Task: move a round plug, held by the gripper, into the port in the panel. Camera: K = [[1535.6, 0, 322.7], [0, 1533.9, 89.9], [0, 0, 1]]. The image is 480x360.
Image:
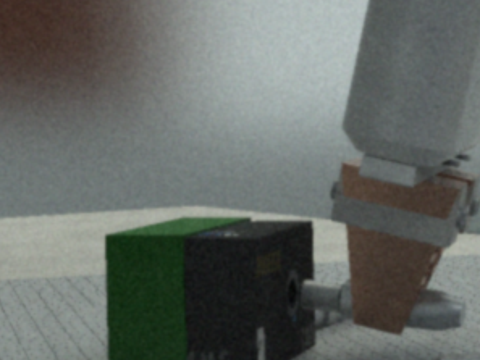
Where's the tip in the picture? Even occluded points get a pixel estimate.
[301, 293]
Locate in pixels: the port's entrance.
[292, 293]
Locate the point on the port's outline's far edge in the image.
[296, 293]
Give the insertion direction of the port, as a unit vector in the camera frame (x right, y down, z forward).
[-0.97, 0.03, 0.26]
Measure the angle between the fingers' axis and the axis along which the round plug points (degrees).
82°
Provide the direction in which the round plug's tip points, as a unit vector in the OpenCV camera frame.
[-0.95, -0.08, 0.29]
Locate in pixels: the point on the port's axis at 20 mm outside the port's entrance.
[357, 293]
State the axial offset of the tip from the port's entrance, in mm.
1.6 mm
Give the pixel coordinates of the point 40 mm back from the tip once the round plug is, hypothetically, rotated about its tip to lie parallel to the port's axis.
[432, 294]
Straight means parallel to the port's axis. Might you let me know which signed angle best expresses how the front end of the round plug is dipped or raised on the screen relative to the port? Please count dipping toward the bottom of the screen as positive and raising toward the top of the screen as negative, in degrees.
-6°
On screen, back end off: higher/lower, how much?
Lower, 6°
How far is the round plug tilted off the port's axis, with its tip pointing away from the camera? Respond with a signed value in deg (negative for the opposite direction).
1
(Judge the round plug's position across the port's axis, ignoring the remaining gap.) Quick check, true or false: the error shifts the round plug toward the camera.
False
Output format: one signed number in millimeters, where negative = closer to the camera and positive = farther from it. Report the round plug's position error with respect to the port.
3.6
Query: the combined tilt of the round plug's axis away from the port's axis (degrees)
6°
